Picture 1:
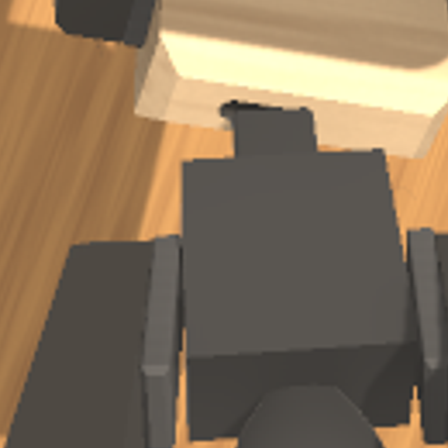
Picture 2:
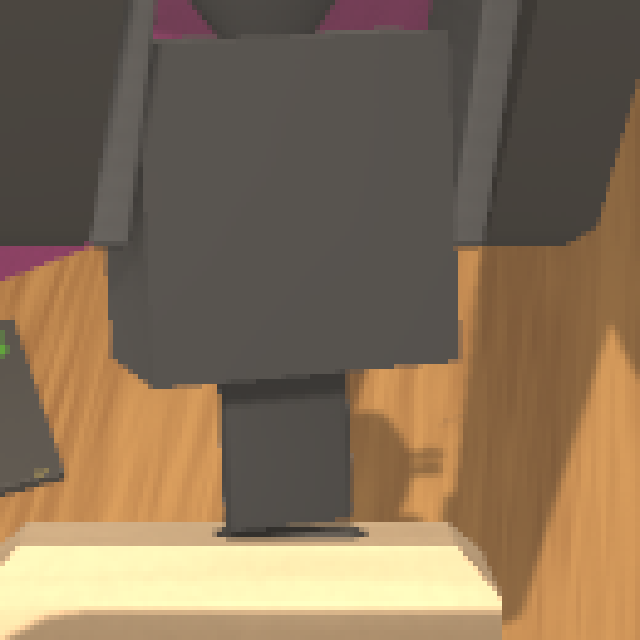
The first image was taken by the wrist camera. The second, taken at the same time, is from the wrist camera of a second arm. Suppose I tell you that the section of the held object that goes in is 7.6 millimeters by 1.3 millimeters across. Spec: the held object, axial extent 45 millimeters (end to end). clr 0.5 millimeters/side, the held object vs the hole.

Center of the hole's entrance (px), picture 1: (266, 115)
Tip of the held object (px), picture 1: (272, 113)
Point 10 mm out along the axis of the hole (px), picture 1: (270, 205)
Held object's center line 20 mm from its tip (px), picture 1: (292, 308)
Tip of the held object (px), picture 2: (289, 522)
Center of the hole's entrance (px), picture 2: (291, 532)
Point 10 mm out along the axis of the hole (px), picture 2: (291, 355)
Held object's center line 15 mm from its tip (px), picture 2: (276, 255)
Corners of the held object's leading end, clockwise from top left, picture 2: (222, 526), (348, 513), (355, 518), (228, 532)
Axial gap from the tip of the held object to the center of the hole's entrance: 0.9 mm
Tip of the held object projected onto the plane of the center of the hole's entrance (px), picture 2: (289, 538)
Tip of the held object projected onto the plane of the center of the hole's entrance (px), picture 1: (271, 106)
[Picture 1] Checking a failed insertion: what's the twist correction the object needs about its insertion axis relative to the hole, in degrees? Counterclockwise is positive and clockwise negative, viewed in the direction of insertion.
-14°
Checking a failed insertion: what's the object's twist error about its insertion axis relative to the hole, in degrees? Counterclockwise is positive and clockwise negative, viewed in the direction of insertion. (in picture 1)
14°
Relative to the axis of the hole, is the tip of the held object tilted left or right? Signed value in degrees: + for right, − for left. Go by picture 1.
-2
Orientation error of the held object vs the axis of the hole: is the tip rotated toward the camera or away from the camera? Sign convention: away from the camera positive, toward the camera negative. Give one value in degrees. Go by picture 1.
-1
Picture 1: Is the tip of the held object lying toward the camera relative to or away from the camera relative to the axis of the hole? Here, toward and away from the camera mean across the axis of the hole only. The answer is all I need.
Toward
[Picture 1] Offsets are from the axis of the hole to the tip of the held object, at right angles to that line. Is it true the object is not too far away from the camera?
Yes
